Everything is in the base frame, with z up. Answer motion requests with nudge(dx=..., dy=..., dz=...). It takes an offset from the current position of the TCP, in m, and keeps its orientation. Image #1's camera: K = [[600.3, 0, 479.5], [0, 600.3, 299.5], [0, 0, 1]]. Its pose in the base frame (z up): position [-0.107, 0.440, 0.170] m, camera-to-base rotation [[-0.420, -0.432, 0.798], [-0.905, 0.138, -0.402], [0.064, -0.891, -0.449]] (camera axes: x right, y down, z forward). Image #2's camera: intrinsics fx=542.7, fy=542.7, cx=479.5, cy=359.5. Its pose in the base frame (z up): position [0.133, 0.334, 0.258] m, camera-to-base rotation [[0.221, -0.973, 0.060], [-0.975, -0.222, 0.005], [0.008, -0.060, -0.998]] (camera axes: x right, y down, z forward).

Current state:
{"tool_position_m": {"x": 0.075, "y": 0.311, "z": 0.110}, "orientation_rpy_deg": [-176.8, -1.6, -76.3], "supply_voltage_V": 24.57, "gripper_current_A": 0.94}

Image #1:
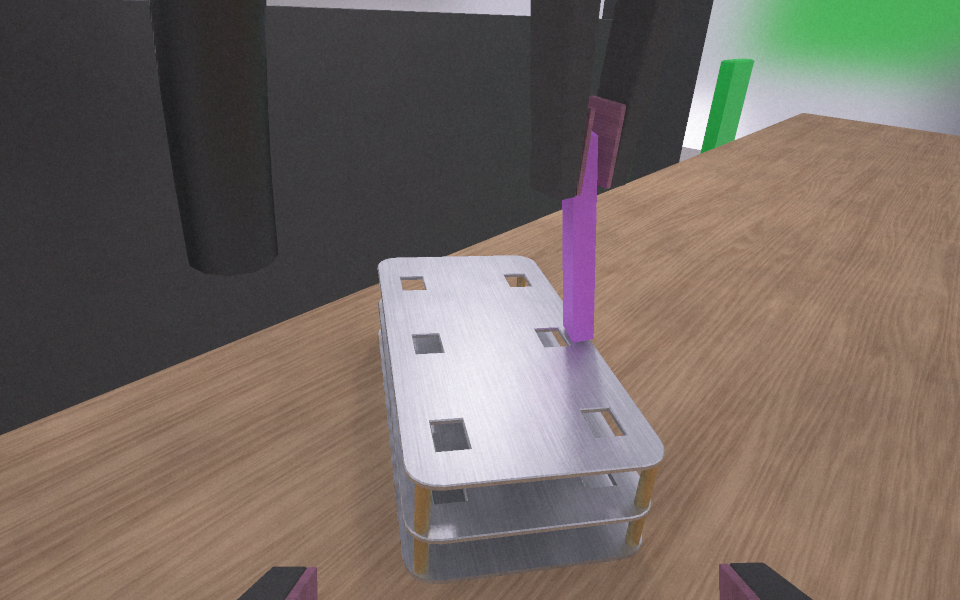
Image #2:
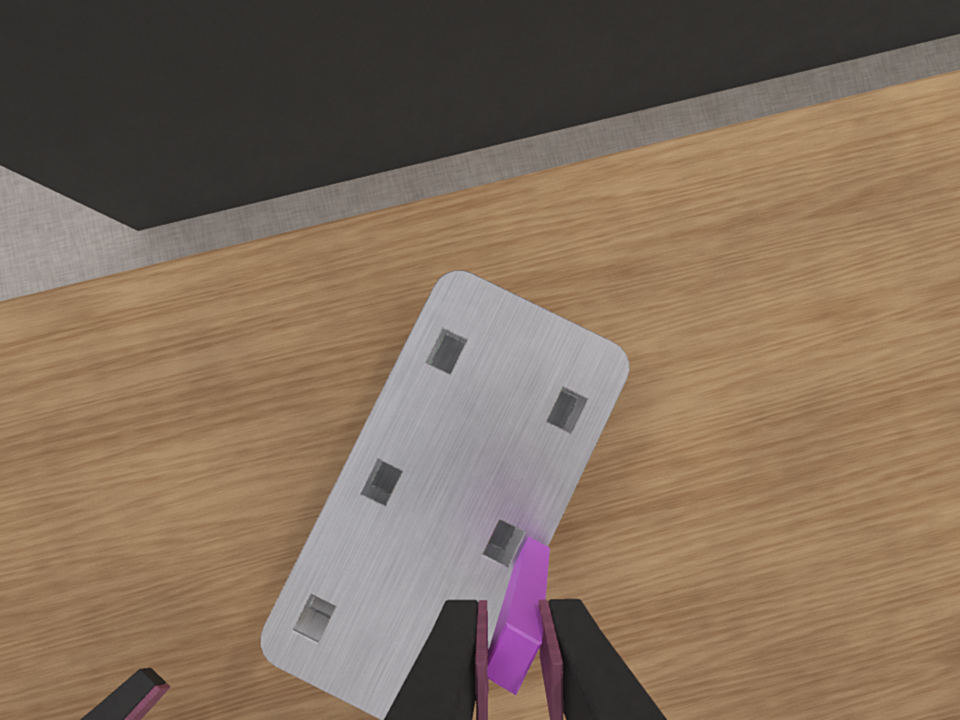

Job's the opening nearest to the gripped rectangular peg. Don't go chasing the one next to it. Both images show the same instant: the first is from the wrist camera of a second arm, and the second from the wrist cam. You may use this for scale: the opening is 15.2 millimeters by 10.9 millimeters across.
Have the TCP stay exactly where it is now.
nudge(dx=0.000, dy=0.000, dz=0.000)
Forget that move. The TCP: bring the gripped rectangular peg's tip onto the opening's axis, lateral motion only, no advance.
nudge(dx=0.002, dy=0.012, dz=0.000)
